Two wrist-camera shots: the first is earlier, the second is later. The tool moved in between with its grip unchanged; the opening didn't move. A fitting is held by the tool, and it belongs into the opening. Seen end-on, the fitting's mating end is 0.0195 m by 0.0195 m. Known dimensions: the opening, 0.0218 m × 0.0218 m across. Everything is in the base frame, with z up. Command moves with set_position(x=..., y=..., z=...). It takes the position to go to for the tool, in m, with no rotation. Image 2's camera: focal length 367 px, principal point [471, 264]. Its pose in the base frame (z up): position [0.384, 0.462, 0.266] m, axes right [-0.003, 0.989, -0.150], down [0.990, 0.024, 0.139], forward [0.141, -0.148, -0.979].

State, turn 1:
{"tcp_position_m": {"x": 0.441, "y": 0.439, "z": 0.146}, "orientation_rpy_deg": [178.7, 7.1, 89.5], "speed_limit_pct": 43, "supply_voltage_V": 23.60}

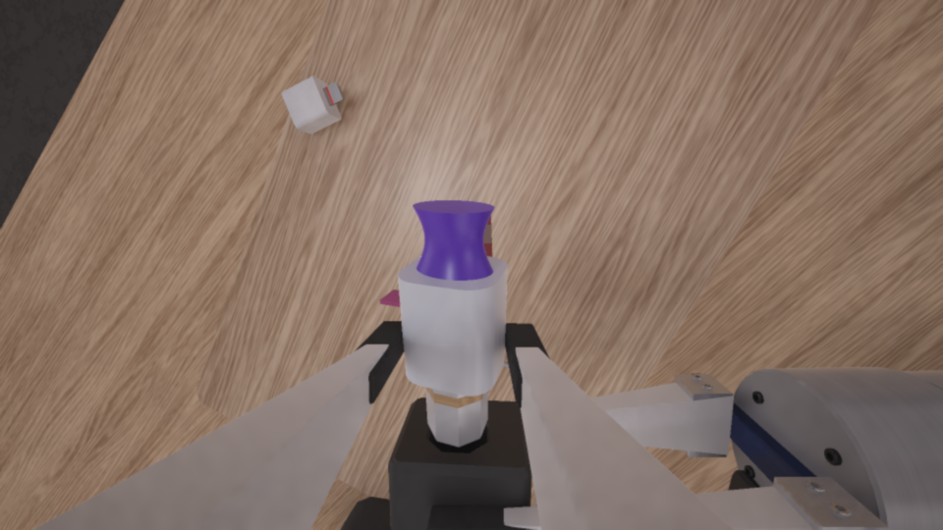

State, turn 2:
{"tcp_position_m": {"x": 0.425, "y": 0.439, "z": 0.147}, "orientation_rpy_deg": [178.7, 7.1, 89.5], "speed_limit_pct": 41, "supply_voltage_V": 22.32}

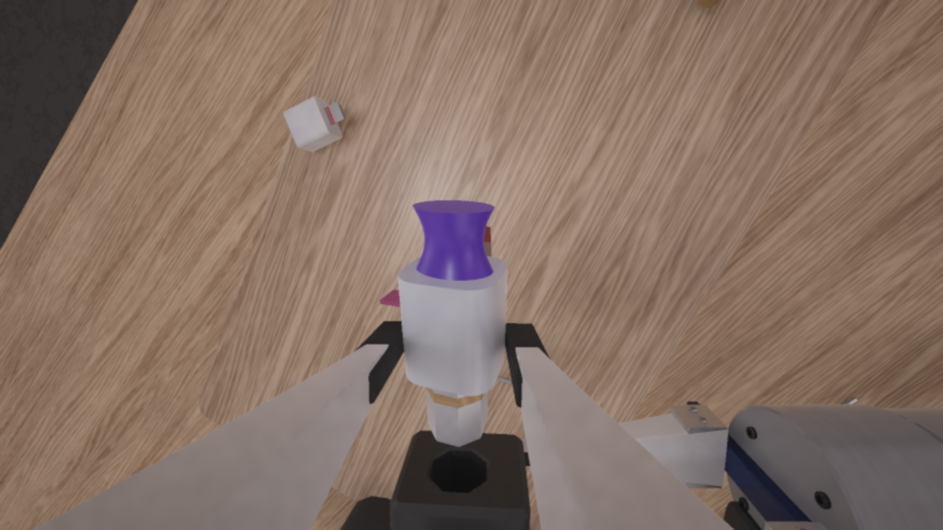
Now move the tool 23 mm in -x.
set_position(x=0.402, y=0.439, z=0.147)
